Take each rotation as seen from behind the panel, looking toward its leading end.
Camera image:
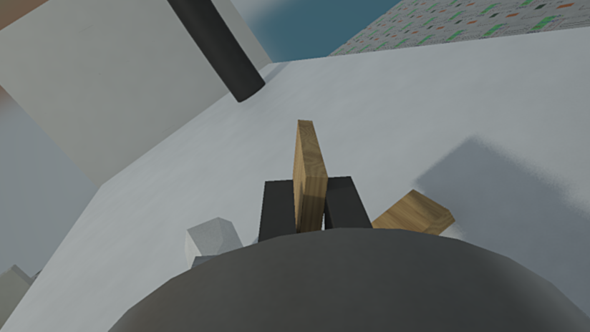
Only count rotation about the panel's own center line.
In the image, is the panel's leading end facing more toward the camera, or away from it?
away

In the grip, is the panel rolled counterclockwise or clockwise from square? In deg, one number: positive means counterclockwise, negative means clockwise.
-8
